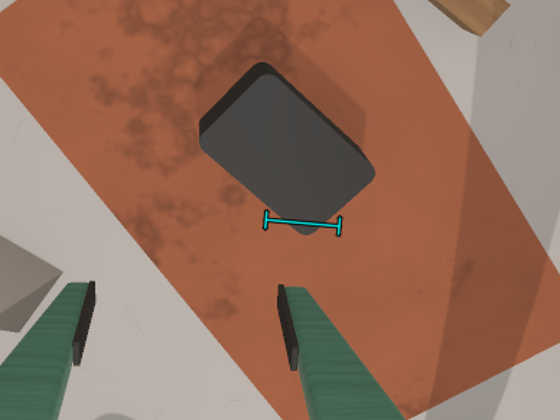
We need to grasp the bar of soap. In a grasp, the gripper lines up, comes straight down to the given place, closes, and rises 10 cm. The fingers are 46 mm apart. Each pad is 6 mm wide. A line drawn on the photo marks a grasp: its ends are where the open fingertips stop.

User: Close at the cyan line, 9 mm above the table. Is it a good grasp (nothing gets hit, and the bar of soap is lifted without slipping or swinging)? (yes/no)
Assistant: no
